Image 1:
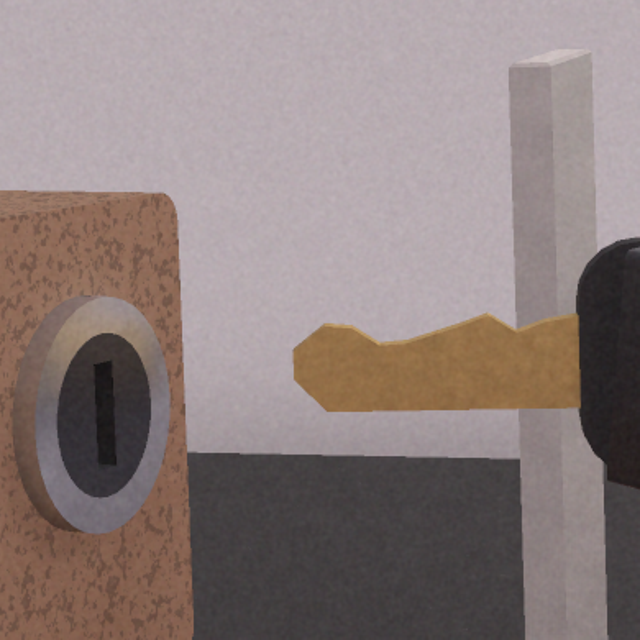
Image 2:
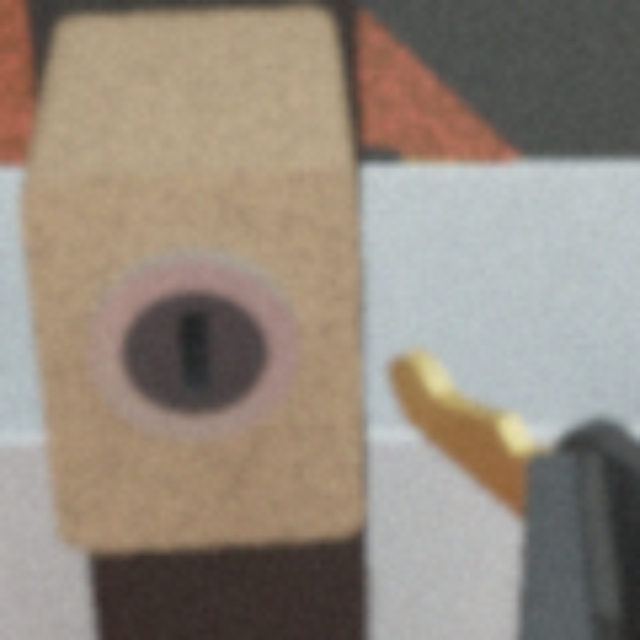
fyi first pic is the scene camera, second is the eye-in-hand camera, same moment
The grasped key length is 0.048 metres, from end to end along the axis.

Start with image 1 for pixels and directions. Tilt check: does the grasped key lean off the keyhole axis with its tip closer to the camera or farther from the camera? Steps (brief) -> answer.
If it were straight, the grasped key would be seen about 60° from end-on
It's seen about 88° from end-on
Its rear end leans 88 - 60 = 28° farther from the camera, so its tip points closer to the camera
So: closer
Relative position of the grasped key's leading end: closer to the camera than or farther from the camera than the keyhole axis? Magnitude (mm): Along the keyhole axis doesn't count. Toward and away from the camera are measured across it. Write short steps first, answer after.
Image 1: tip at (293, 364), keyhole at (104, 415)
Image 2: tip at (396, 367), keyhole at (194, 354)
Let g be the gap along the axis, d the offset away from image 1's camera, and s the offset downward in image 1
s ≈ -5.8 mm
In image 1 it looks 17.2 mm out along the axis: 0.83 g + 0.56 d + 0.01 s = 17.2
In image 2 it looks 19.5 mm across the axis (right is positive): 0.99 d - 0.1 s = 19.5
Solving: g = 7.9 mm, d = 19.1 mm
So: farther, 19.1 mm
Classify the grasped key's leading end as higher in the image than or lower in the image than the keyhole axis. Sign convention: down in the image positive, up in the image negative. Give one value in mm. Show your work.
Tip at (293, 364), keyhole at (104, 415)
Gap along the axis ≈ 8.0 mm
Pushed straight in, it lands at (221, 359)
Its miss has a component of 63.2 px up in the image
Scale that way ≈ 10.81 px/mm
Offset = 63.2 / 10.81 = 5.8 mm
So: -5.8
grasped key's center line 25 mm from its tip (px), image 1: (569, 358)
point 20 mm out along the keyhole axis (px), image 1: (299, 430)
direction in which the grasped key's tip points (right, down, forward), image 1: [-0.98, 0.03, 0.19]
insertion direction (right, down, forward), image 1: [-0.77, -0.01, 0.64]
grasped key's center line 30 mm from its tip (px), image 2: (592, 528)
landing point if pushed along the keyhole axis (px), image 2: (390, 324)
